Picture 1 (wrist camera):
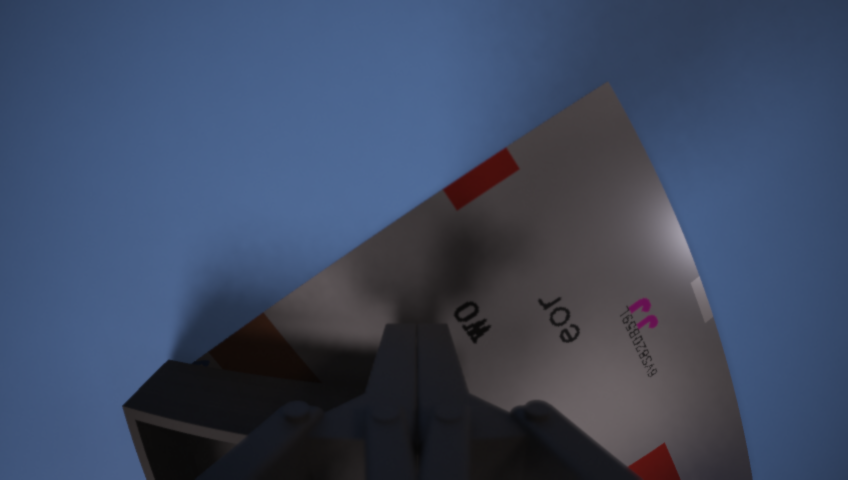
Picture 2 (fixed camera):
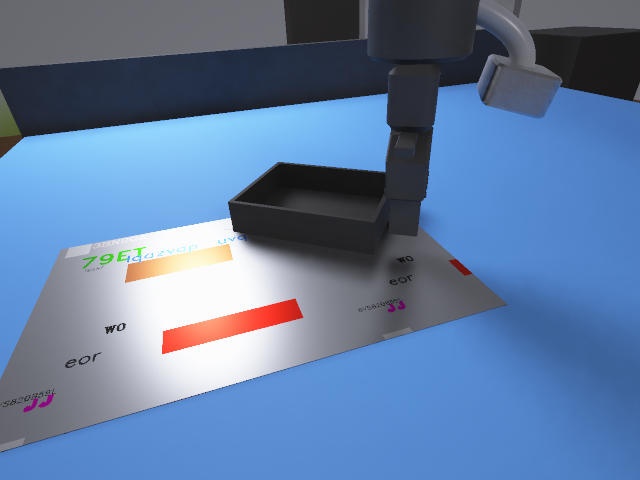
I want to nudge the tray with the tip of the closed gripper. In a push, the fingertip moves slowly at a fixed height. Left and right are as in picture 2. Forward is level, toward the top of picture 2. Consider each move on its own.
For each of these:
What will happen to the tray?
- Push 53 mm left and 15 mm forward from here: It slides, and turns clockwise by about 15° (seen from above).
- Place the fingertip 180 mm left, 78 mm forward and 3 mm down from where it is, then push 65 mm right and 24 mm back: It slides, and turns counterclockwise by about 10° (seen from above).
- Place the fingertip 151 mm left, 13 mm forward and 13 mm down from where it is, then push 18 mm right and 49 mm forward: It slides, and turns clockwise by about 20° (seen from above).
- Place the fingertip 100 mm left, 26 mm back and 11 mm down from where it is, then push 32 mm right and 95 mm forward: It slides along with almost no turn.
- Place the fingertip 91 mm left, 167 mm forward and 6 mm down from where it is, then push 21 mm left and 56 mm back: It slides, and turns counterclockwise by about 15° (seen from above).
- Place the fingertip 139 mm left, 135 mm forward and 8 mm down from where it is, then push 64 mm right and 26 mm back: It slides, and turns clockwise by about 20° (seen from above).
